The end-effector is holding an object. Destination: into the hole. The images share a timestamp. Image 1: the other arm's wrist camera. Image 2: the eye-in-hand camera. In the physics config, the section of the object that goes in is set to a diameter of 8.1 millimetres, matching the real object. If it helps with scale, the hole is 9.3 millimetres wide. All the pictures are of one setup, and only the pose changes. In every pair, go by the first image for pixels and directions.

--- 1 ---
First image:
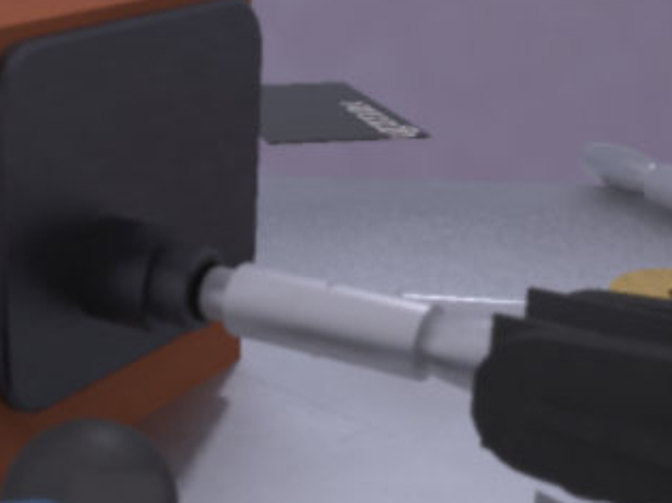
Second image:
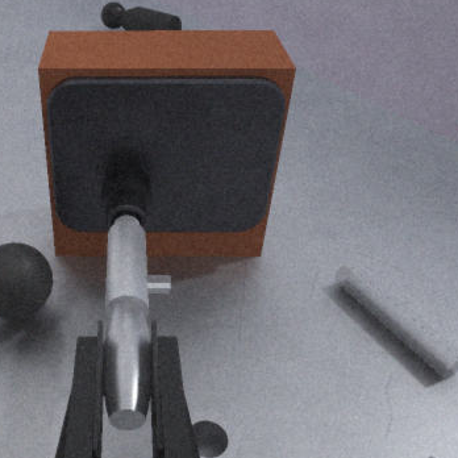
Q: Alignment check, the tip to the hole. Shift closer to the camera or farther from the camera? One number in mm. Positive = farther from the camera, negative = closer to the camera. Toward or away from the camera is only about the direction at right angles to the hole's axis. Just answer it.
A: 0

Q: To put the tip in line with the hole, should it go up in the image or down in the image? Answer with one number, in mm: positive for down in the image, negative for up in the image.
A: 0

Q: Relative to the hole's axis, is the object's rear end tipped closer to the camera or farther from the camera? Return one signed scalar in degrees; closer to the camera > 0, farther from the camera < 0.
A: 0

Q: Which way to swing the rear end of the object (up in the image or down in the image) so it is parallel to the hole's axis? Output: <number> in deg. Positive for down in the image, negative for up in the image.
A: 0
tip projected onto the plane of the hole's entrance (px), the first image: [206, 290]

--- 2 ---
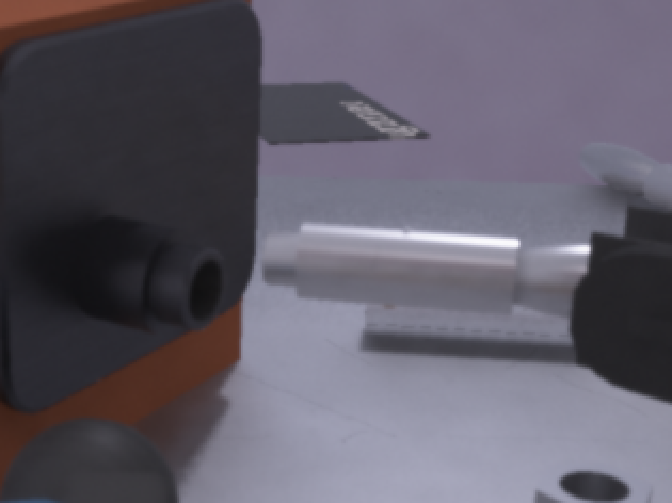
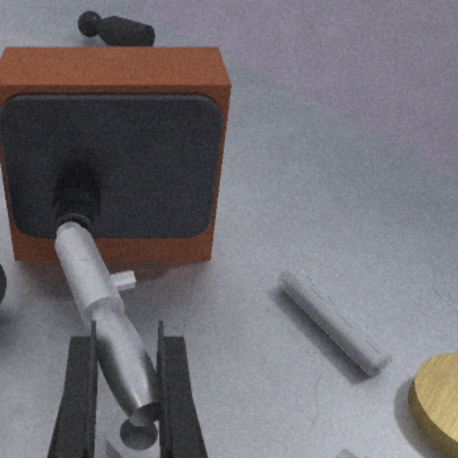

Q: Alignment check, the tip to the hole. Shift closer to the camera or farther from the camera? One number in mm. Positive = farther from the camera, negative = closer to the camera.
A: 3

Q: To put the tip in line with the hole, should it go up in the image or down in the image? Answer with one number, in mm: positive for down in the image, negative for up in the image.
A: 7

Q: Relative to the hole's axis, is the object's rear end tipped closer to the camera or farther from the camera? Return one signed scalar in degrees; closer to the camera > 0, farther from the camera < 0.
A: -17

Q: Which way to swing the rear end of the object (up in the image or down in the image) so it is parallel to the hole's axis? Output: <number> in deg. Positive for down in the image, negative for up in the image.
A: 8
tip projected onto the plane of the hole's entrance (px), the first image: [206, 244]

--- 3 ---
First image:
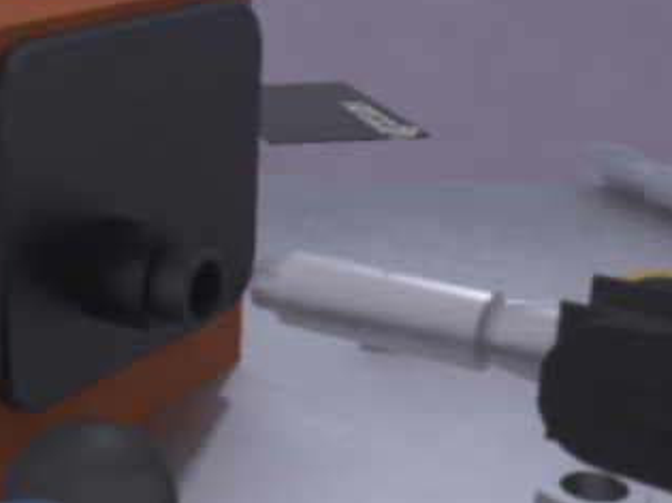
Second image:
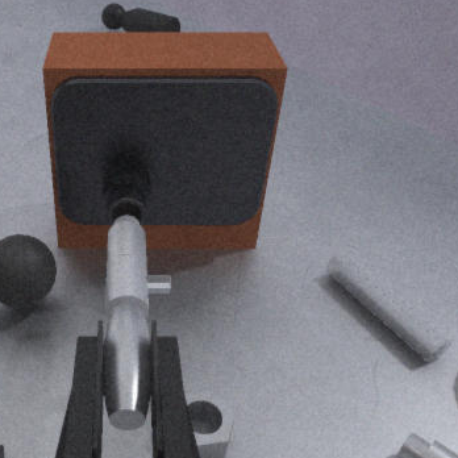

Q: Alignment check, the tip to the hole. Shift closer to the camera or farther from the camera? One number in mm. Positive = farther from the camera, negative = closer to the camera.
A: 1

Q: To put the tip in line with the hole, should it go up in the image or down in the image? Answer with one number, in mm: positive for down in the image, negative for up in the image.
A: 3

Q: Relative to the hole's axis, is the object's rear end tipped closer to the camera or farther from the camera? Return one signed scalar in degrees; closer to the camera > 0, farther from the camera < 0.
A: 0

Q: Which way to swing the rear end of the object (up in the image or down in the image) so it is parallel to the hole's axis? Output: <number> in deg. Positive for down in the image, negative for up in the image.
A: 0
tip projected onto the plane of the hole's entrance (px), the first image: [206, 268]

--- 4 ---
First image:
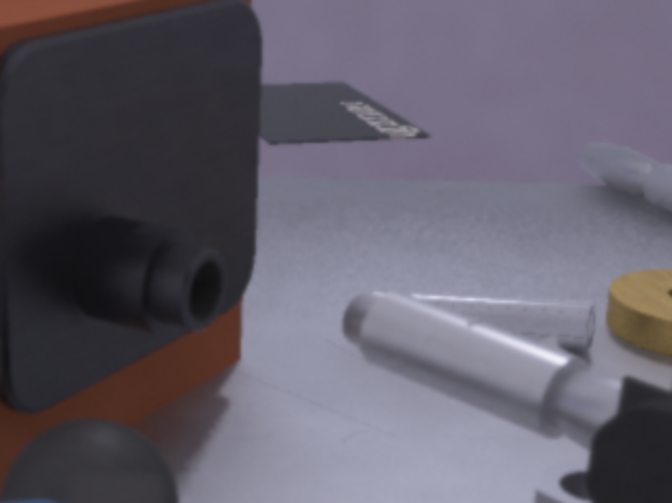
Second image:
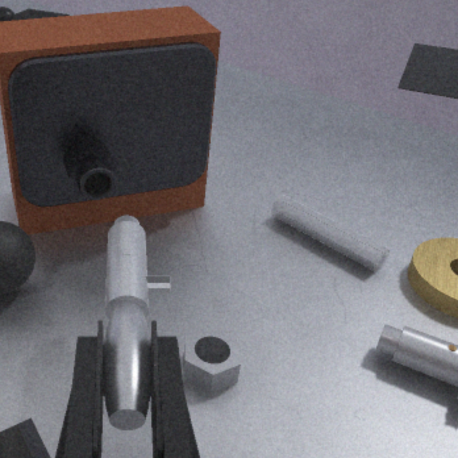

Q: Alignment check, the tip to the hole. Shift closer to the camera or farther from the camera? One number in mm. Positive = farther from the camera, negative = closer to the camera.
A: -3

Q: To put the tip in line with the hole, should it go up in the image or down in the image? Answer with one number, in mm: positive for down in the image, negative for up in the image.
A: 1

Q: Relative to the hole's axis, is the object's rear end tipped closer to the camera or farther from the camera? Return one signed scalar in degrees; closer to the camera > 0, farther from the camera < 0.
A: 14

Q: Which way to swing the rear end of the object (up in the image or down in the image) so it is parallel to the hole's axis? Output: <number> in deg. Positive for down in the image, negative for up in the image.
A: -7
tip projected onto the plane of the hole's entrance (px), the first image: [217, 284]

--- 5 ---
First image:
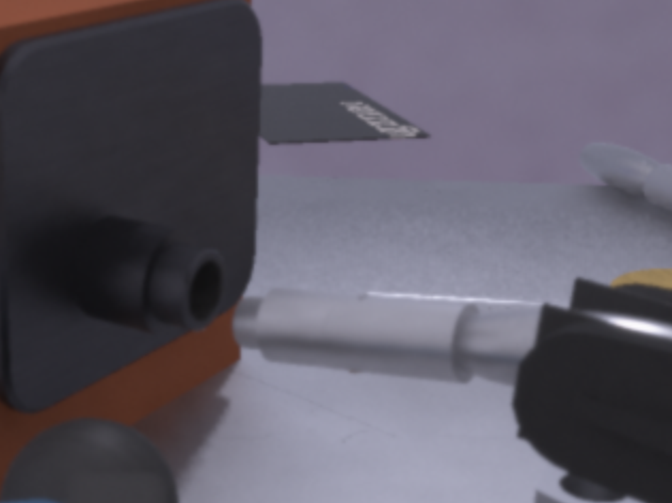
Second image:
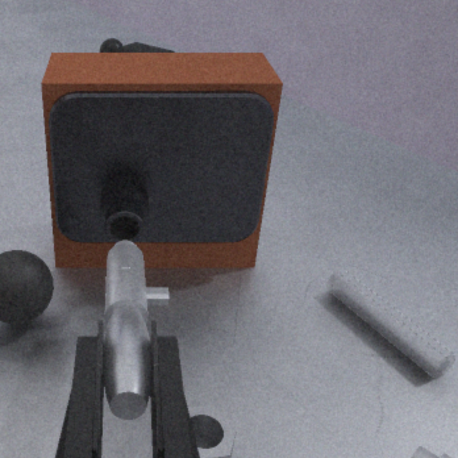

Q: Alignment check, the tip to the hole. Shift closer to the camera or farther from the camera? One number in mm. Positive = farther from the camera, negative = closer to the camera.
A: -2

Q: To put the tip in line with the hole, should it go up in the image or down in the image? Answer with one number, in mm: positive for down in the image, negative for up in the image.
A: -3

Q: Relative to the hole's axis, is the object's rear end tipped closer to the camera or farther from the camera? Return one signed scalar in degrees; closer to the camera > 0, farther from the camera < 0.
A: 3

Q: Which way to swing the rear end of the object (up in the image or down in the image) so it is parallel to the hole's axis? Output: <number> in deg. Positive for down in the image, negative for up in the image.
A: 7
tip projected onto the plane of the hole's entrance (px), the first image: [206, 312]
